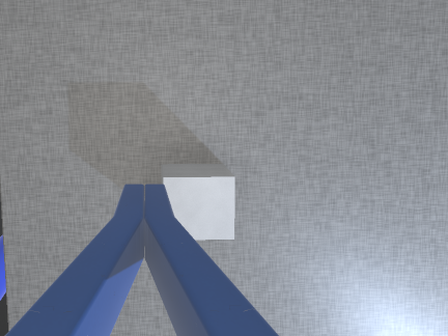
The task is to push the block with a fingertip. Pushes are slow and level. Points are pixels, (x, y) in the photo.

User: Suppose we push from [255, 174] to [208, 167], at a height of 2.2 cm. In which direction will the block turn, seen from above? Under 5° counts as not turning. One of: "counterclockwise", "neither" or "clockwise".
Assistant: counterclockwise
